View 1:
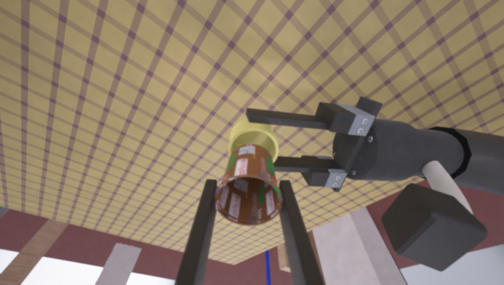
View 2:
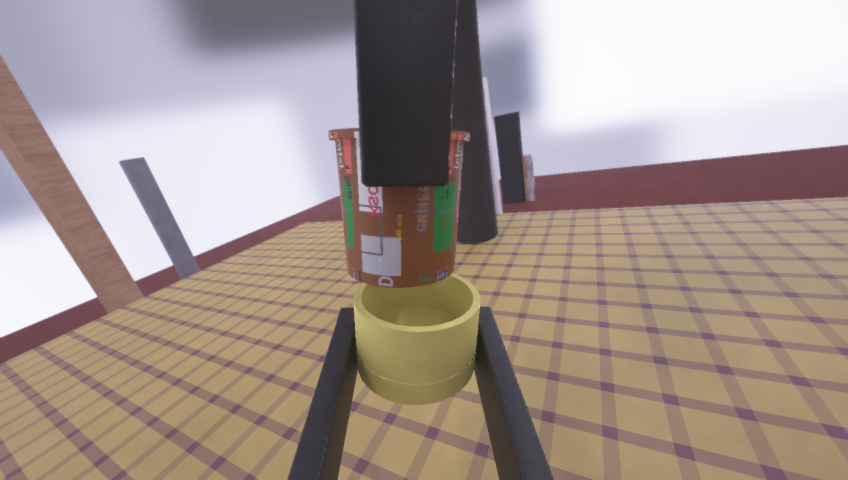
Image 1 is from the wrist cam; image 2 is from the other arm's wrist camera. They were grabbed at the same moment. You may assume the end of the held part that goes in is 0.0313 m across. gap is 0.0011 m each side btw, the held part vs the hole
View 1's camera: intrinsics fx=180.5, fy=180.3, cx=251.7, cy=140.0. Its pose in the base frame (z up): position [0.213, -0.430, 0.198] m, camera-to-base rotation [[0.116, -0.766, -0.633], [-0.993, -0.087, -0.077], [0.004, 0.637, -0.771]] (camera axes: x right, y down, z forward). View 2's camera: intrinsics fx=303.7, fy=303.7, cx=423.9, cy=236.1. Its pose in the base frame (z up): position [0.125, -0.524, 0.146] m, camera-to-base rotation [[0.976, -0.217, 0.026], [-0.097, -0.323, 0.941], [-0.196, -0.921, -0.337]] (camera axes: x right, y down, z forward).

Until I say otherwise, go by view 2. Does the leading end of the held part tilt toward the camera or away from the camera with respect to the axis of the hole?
Toward

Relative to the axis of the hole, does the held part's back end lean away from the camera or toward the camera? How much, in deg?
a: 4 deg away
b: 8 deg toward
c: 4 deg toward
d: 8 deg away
a

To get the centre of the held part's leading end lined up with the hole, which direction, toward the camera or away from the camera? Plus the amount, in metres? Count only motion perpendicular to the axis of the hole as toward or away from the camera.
Toward, 0.0012 m

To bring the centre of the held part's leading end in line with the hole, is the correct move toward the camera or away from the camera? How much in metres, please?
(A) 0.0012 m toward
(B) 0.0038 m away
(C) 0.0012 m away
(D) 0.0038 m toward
A
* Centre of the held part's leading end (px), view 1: [251, 163]
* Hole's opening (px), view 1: [253, 151]
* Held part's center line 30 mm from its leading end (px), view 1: [248, 193]
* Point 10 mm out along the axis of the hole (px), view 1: [253, 158]
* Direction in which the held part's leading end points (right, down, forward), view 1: [0.03, -0.45, 0.89]
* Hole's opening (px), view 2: [417, 293]
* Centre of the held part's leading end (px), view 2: [401, 265]
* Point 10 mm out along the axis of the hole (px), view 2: [417, 262]
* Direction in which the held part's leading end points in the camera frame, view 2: [-0.01, 0.96, 0.26]
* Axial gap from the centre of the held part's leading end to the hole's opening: 0.0086 m
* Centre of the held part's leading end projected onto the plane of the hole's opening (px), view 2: [401, 291]
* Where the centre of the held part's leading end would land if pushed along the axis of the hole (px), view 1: [250, 156]

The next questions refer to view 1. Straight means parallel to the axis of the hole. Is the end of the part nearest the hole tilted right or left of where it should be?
right

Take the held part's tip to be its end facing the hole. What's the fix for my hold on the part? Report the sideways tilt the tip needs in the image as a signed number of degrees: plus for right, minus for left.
-4°

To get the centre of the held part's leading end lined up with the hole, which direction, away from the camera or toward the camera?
Toward
